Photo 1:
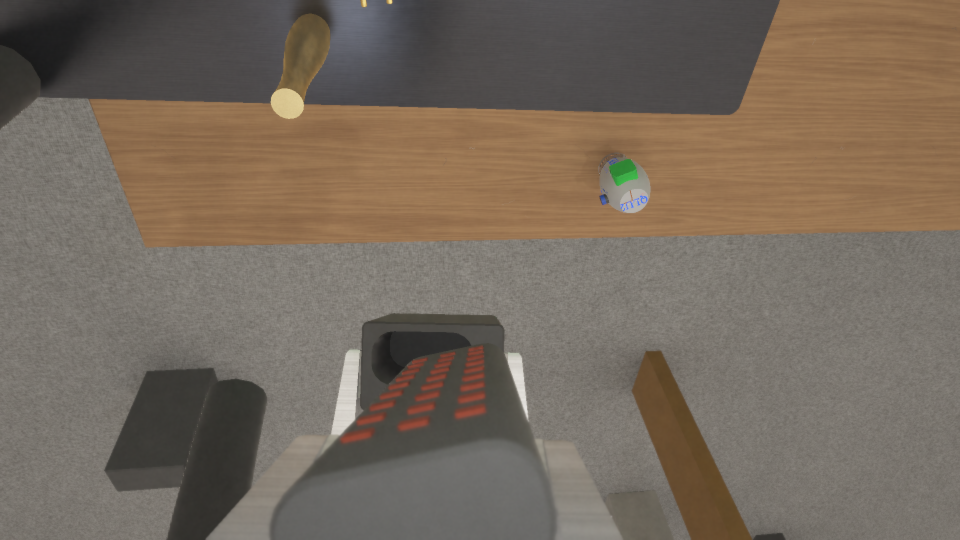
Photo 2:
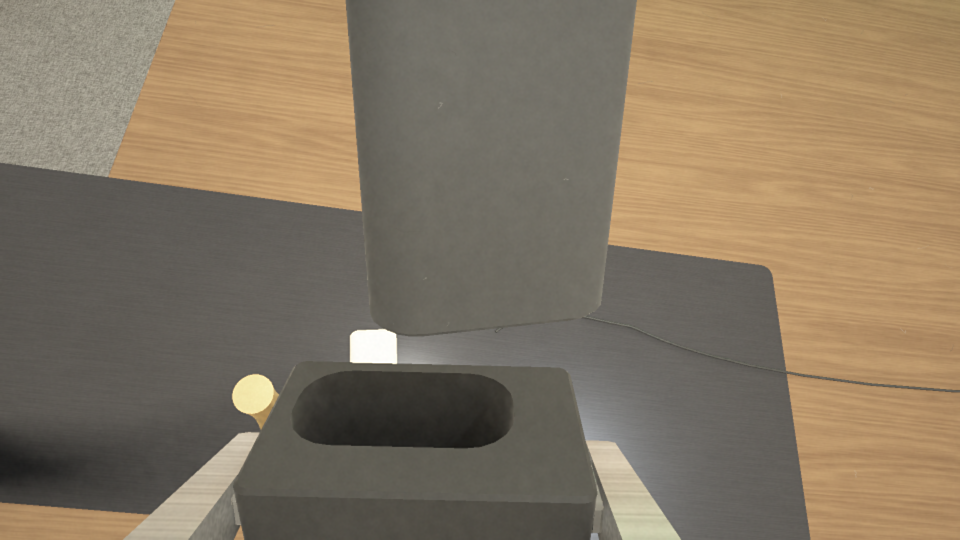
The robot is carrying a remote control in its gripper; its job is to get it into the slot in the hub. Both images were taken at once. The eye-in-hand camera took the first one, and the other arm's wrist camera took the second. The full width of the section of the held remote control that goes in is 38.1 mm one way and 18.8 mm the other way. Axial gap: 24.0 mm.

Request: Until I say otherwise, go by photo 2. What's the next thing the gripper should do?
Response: Turn the remote control 13 deg clockwise, as seen from its rear end. Move the remote control 14.4 mm to the left and 3.6 mm further from the camera. Then push it straight in.

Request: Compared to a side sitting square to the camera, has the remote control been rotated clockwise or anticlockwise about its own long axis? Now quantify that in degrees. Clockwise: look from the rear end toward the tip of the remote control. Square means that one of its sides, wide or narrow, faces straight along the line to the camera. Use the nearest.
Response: Anticlockwise, 14 deg

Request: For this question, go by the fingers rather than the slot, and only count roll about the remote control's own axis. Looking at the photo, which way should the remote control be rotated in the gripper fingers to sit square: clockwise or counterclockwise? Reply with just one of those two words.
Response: clockwise

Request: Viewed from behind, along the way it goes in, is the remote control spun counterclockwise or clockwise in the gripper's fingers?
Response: counterclockwise
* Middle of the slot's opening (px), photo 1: (422, 358)
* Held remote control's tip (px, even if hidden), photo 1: (456, 375)
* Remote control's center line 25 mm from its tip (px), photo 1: (452, 387)
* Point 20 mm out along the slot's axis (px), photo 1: (417, 365)
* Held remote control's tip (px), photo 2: (486, 302)
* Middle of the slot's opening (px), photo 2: (404, 406)
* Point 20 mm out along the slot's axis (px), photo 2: (401, 313)
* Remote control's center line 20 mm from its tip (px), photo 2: (488, 186)
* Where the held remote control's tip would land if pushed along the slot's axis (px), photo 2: (482, 417)
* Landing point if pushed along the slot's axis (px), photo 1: (458, 366)
